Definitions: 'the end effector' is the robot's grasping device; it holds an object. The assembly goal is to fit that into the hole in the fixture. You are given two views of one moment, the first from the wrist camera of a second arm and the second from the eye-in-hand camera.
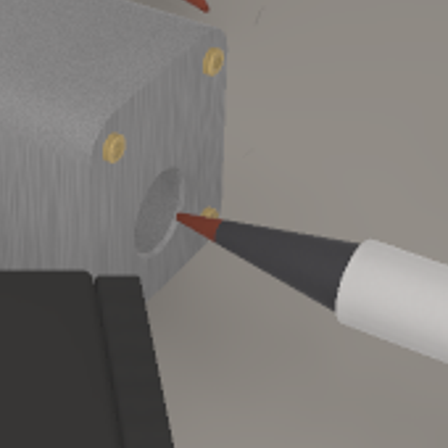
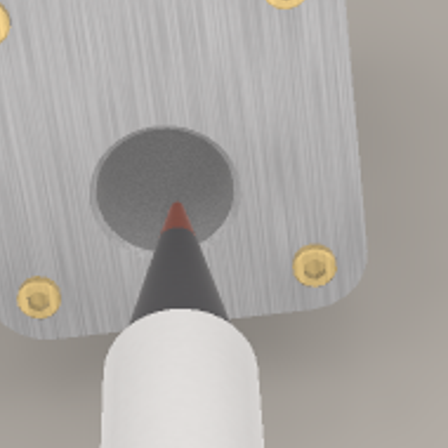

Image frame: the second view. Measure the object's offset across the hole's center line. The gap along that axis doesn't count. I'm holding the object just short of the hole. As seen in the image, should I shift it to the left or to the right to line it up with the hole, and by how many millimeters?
To the left, 1.2 mm
